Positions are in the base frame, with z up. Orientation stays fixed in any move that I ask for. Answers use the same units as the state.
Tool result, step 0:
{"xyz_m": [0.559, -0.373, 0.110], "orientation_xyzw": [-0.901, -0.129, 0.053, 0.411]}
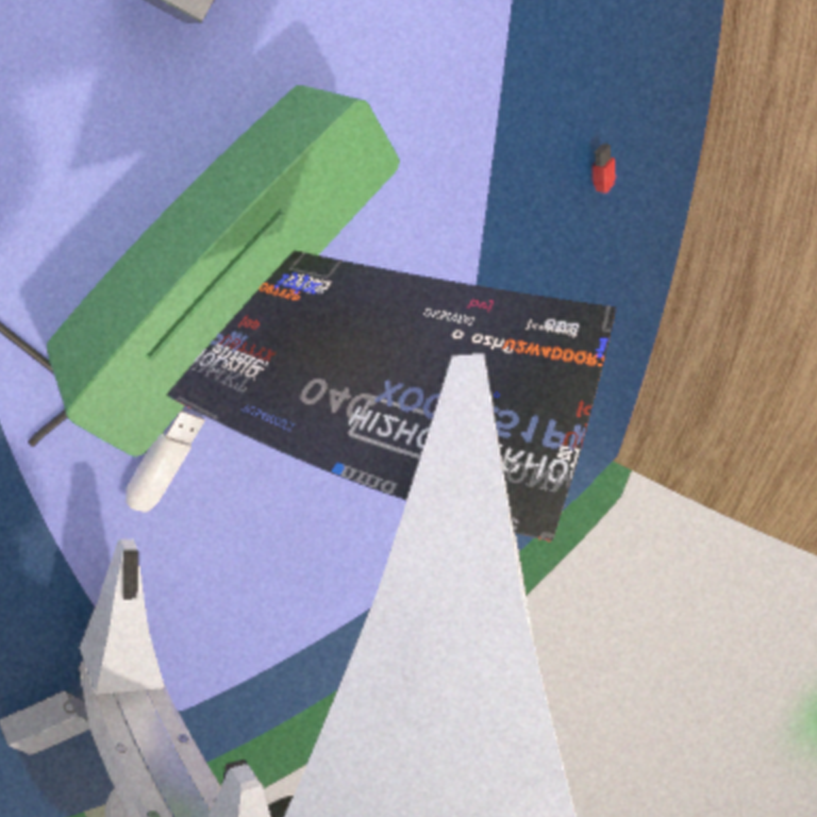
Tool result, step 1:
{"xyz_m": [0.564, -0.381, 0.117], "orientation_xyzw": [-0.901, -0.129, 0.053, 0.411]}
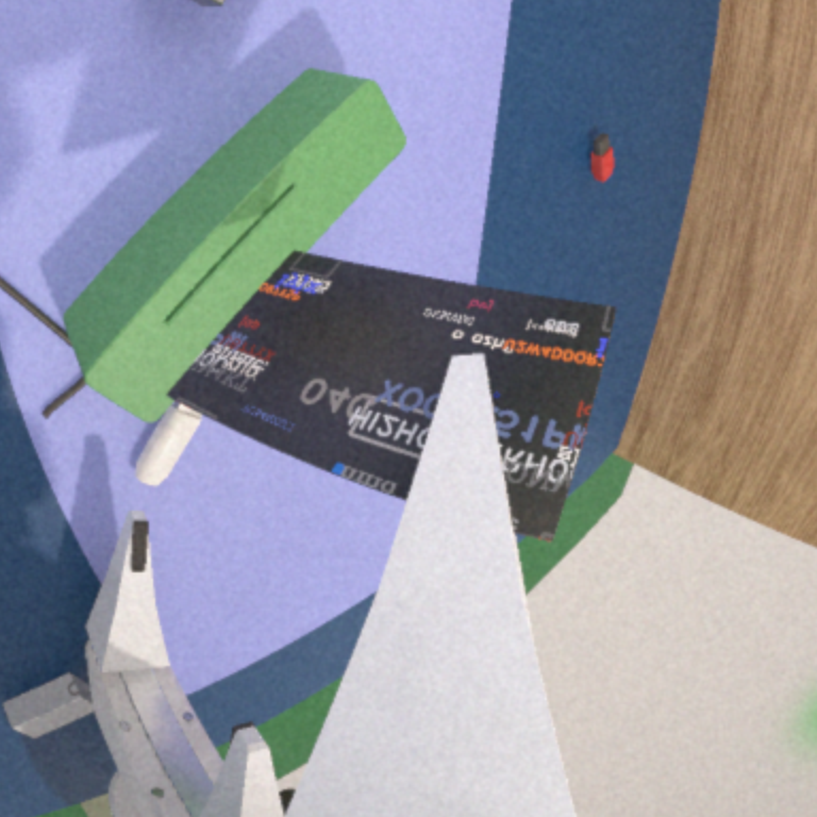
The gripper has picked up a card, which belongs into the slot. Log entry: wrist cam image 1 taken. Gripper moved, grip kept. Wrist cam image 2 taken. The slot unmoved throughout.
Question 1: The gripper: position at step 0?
[0.559, -0.373, 0.110]
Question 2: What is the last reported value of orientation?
[-0.901, -0.129, 0.053, 0.411]
